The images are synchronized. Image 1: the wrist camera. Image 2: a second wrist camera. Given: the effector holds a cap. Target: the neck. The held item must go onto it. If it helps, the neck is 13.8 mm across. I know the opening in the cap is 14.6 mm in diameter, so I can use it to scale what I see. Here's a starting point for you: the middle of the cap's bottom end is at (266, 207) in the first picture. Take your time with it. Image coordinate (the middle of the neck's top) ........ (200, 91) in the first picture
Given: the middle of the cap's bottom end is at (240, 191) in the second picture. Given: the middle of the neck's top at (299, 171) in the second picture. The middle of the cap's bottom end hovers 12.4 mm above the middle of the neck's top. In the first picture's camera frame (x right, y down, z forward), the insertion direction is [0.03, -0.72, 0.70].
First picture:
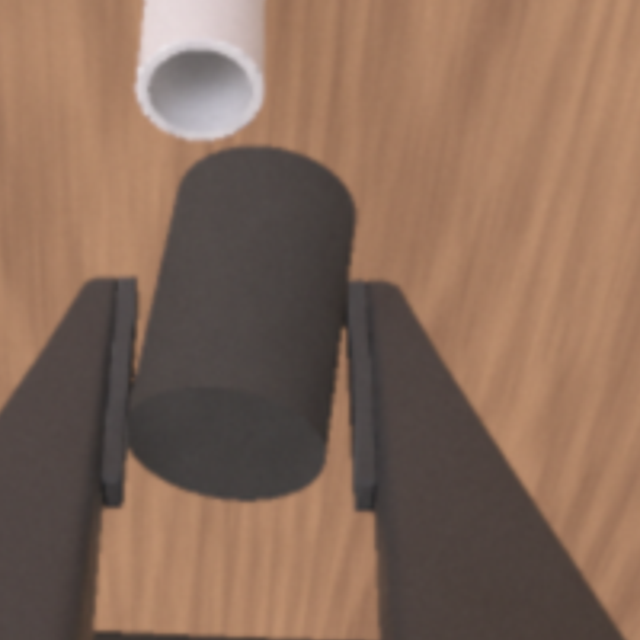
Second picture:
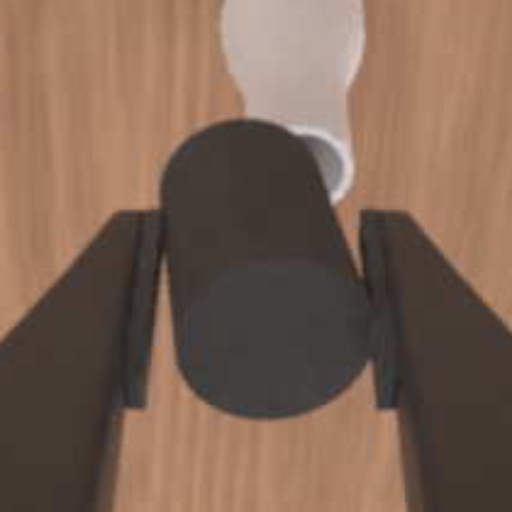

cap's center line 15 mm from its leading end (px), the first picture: (246, 320)
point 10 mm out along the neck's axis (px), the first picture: (197, 150)
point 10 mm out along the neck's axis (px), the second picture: (301, 217)
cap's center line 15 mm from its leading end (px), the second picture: (256, 259)
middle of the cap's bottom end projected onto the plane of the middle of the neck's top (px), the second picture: (242, 134)
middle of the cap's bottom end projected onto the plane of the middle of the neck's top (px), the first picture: (266, 132)
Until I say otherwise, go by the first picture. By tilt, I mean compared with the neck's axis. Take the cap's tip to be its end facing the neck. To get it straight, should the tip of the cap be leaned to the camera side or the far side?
Lean it 6° to the far side.
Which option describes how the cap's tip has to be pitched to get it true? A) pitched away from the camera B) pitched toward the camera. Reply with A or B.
A
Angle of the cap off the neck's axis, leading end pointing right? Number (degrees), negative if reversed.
7
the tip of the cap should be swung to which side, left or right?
left
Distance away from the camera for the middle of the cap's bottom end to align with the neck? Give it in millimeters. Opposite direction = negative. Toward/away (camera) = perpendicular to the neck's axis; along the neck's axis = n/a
-5.5
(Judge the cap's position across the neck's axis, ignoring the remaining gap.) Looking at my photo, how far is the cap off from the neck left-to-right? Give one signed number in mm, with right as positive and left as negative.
+7.3 mm
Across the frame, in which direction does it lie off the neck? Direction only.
right
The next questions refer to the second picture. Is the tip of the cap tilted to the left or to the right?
The tip is tilted to the left.
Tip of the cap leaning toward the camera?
No
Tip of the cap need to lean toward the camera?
Yes
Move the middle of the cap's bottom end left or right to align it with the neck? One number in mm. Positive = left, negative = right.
-7.1
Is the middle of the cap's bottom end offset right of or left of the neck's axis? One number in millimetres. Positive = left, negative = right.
7.1
